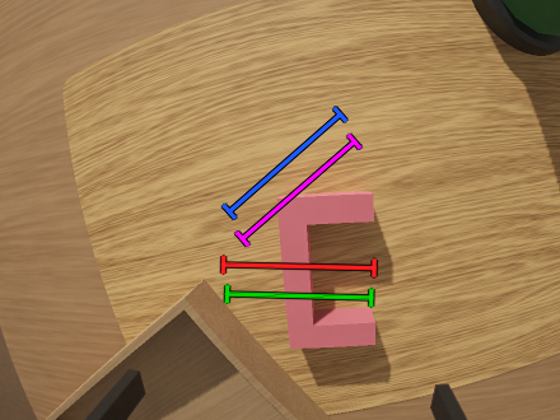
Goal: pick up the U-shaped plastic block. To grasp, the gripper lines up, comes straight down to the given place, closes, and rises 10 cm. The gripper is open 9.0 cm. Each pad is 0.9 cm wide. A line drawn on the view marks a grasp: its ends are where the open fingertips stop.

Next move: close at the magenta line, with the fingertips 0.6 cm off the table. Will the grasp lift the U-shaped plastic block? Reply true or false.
false
